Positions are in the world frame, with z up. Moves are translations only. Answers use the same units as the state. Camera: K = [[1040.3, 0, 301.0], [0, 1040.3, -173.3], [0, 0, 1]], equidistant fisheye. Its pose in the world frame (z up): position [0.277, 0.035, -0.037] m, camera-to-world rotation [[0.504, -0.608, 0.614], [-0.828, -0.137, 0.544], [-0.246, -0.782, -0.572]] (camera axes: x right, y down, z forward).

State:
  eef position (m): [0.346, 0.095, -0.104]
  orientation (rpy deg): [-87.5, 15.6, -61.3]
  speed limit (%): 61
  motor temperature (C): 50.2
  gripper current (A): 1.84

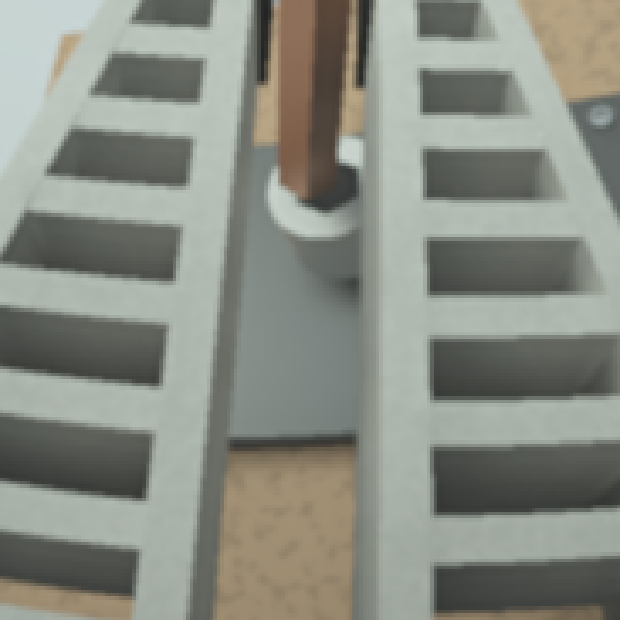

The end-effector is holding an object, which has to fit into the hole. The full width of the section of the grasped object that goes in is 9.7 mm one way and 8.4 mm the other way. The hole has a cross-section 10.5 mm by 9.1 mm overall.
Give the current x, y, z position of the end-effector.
[0.346, 0.095, -0.104]
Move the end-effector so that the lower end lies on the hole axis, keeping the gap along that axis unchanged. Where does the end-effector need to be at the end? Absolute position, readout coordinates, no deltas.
[0.346, 0.092, -0.104]
